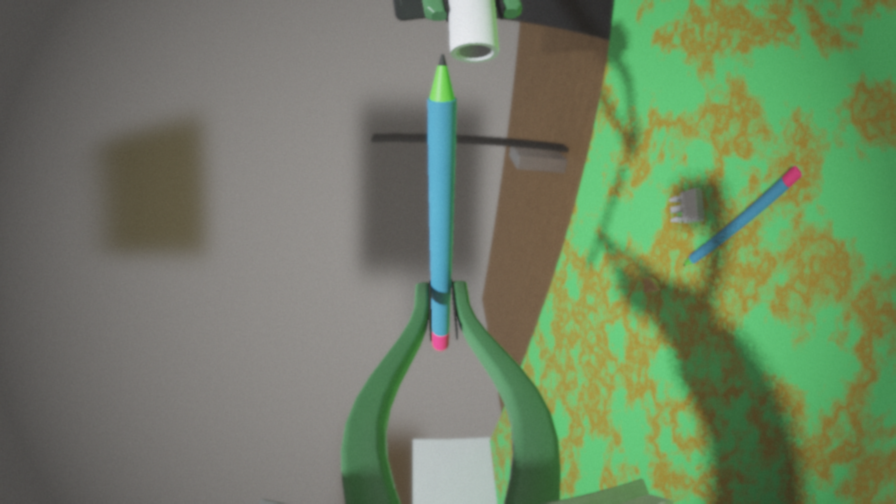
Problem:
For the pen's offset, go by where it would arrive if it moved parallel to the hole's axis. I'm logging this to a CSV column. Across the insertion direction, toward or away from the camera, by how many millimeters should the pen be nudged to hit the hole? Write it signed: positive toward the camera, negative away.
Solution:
-2.2
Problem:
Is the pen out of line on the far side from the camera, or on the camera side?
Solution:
On the camera side, 2.2 mm.
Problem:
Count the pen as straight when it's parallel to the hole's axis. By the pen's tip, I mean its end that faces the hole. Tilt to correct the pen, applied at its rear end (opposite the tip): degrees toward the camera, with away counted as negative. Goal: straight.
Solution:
33°
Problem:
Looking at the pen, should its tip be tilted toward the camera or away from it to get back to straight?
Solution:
away
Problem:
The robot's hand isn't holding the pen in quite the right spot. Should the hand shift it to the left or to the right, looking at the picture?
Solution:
It should shift it to the right.
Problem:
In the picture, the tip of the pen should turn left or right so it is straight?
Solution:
left
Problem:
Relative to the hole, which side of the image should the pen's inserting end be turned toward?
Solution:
Left
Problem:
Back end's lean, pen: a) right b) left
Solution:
b
